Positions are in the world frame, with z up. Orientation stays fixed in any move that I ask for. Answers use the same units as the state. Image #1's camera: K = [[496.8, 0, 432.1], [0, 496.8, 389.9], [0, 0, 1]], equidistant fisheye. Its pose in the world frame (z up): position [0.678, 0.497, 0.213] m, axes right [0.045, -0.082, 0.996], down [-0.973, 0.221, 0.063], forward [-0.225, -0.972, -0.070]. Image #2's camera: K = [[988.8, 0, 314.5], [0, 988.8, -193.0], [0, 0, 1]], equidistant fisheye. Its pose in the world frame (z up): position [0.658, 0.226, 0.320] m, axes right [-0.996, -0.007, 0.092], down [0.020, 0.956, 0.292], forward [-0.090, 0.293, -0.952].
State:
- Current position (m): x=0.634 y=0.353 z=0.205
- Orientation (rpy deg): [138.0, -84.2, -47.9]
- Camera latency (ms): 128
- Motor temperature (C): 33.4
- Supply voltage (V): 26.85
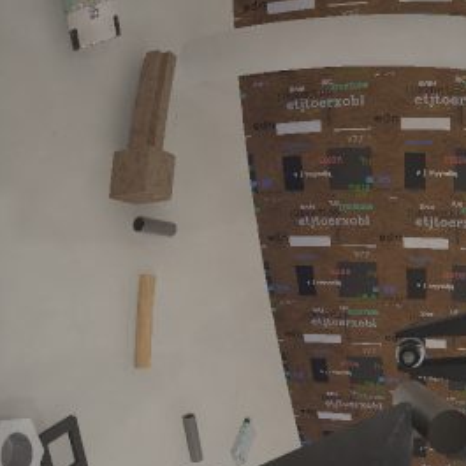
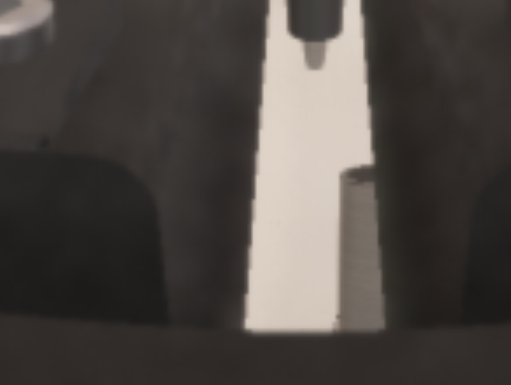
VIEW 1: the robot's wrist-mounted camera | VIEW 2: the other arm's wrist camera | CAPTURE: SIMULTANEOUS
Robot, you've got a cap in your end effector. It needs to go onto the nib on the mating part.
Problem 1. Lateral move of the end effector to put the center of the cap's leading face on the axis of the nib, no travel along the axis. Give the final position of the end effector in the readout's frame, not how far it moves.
x=0.644 y=0.353 z=0.203
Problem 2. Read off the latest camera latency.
128 ms
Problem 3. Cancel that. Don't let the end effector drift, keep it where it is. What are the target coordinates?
x=0.634 y=0.353 z=0.205
